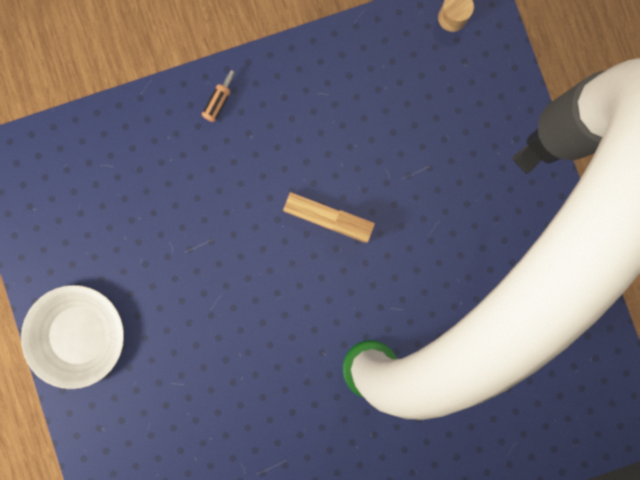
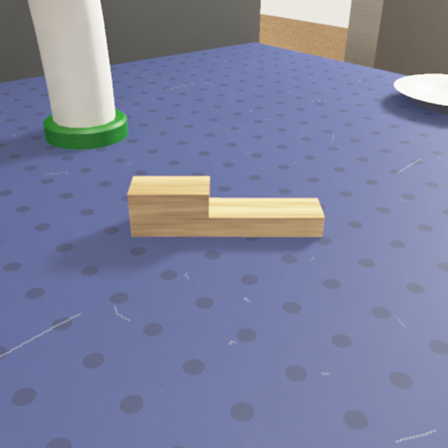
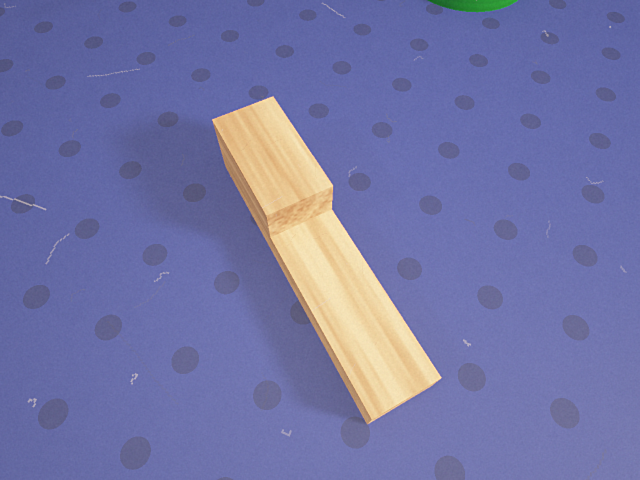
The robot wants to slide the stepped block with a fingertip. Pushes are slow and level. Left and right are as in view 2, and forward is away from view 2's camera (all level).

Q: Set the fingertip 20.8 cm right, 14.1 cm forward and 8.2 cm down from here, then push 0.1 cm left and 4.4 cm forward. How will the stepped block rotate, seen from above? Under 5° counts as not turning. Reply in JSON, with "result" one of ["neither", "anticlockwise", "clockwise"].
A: {"result": "clockwise"}
